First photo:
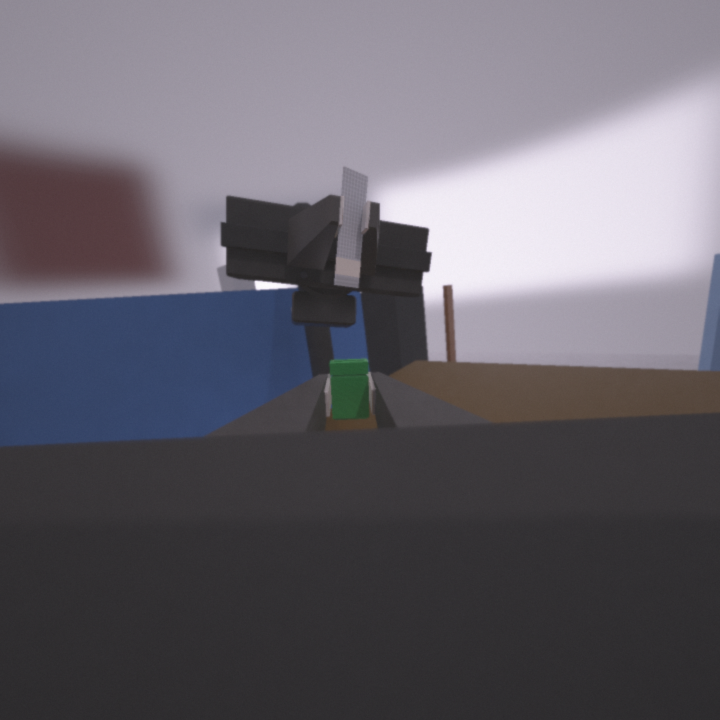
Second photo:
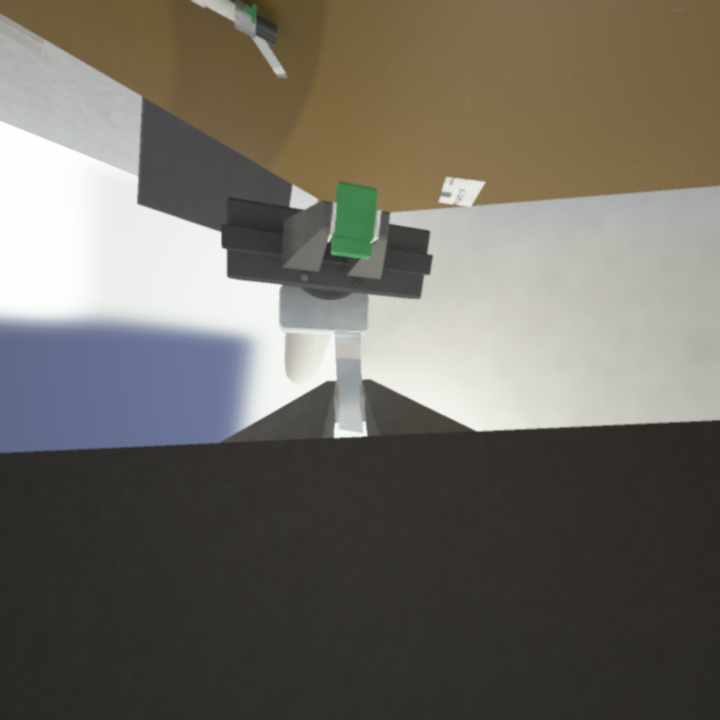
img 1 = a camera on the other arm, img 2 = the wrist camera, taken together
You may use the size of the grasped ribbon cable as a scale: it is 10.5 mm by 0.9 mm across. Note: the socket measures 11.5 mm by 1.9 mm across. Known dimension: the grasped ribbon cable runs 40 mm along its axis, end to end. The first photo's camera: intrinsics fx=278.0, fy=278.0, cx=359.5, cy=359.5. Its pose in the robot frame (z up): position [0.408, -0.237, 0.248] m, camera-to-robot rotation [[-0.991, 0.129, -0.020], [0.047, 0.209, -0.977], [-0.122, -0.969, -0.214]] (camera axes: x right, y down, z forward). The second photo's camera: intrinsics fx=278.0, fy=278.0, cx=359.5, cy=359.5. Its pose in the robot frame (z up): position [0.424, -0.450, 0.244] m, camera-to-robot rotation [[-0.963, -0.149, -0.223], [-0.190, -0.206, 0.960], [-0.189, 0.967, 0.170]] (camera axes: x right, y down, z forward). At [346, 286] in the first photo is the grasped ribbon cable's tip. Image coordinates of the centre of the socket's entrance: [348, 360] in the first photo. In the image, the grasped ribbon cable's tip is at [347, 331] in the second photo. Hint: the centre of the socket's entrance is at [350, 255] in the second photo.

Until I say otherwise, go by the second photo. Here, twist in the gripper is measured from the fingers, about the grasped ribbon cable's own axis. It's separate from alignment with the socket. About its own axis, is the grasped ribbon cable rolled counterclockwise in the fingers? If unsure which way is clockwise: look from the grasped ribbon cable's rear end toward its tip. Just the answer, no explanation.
yes

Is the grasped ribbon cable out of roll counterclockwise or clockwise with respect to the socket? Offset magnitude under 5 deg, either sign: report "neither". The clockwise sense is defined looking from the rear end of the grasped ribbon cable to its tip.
counterclockwise

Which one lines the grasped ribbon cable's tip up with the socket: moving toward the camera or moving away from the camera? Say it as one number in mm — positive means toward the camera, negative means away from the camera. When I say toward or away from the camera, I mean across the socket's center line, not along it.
-6.5

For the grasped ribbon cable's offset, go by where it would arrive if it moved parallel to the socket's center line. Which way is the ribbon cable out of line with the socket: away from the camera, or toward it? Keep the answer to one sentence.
It is out of line toward the camera.

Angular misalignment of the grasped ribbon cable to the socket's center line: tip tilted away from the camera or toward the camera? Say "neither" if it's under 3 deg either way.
neither

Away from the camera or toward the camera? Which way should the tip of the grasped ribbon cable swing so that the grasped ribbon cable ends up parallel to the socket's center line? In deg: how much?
away, 1 deg

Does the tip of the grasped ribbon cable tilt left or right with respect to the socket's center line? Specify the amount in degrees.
left, 7 deg

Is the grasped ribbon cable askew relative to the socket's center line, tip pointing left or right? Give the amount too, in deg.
left, 7 deg

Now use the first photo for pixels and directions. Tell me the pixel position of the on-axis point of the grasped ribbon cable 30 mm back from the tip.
[353, 202]

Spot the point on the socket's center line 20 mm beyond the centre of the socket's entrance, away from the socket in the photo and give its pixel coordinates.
[346, 307]

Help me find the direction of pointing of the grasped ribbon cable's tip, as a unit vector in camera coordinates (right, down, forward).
[-0.10, 0.98, 0.20]

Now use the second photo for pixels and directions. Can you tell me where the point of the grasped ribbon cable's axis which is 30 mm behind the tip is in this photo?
[349, 407]

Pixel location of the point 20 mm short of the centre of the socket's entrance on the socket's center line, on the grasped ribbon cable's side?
[346, 309]

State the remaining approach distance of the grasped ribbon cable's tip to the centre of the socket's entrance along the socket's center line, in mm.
27.8 mm

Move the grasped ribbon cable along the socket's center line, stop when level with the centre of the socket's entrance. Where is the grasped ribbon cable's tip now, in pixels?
[354, 253]

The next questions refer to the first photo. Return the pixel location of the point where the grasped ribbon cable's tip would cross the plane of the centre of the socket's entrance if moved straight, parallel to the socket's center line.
[349, 356]

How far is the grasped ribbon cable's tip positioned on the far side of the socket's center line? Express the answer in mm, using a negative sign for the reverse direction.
6.6
